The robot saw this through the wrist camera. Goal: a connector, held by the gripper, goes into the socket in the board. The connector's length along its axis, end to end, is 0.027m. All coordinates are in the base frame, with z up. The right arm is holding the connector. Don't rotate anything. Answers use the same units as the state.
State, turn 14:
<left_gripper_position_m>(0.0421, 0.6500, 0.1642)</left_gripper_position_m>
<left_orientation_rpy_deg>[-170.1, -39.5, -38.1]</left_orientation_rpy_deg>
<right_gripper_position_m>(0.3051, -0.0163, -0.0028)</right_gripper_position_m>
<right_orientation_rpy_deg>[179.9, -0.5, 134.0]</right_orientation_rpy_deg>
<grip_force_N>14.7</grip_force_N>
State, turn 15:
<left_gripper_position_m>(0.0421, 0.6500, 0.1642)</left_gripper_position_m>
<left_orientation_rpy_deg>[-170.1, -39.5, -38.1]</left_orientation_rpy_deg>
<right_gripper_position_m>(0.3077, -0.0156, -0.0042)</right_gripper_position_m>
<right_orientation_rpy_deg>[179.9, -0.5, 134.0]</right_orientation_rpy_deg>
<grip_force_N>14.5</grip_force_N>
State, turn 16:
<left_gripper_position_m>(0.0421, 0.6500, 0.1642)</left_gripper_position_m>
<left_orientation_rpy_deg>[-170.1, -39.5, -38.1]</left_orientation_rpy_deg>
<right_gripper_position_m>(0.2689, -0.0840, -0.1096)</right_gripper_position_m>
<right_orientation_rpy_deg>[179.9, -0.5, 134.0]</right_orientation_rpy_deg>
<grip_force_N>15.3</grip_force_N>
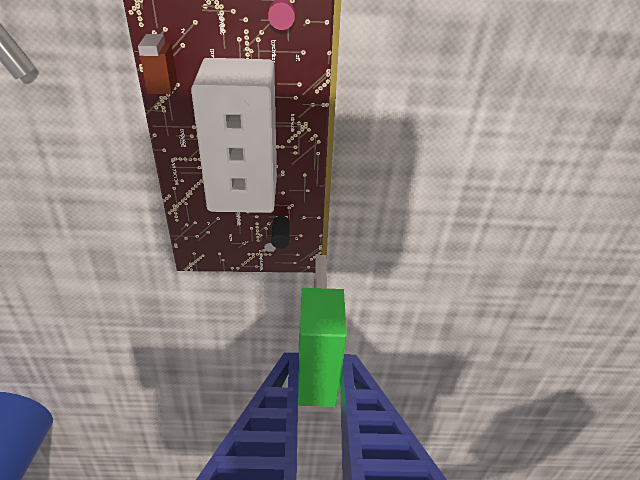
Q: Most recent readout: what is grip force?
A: 15.3 N
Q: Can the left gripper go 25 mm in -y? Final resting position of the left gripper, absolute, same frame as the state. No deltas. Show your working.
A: Now at (0.0421, 0.6500, 0.1642)
Move by (0.0000, -0.0250, 0.0000)
x: 0.0421 + 0.0000 = 0.0421
y: 0.6500 - 0.0250 = 0.6250
z: 0.1642 + 0.0000 = 0.1642
So: (0.0421, 0.6250, 0.1642)
